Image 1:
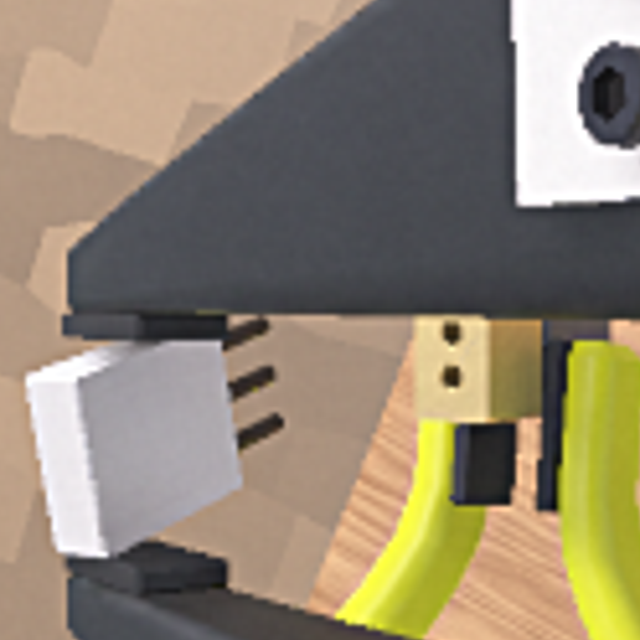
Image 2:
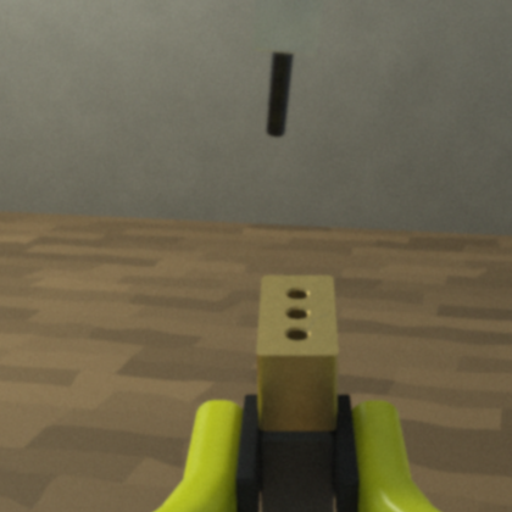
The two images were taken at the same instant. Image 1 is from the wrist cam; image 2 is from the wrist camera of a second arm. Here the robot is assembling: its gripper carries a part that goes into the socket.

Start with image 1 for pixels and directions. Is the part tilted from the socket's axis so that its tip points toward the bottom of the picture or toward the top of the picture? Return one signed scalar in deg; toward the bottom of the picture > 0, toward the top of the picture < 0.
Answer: -14
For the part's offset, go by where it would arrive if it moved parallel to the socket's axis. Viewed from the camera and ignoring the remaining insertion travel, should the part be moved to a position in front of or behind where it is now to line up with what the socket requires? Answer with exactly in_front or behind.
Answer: in_front
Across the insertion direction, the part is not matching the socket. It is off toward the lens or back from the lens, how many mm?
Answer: Back from the lens, 2.4 mm.
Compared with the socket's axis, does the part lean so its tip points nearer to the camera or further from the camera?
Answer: further
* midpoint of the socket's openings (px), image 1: (451, 333)
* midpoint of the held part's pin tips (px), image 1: (269, 373)
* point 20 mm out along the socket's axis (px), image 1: (340, 336)
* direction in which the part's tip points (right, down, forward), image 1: [0.63, -0.23, 0.74]
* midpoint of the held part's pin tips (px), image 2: (276, 106)
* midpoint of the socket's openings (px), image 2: (297, 312)
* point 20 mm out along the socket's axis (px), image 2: (297, 167)
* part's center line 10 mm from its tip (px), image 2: (285, 19)
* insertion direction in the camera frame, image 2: [0.00, 0.85, 0.53]
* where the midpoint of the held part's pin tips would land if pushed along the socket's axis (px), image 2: (279, 327)
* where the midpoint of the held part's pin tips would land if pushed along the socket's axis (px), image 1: (434, 365)
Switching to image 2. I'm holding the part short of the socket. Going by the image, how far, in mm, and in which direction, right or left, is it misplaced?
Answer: 2.3 mm, left
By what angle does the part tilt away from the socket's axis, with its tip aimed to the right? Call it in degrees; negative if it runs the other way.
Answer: -6
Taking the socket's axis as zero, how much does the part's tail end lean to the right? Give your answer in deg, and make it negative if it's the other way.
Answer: 6
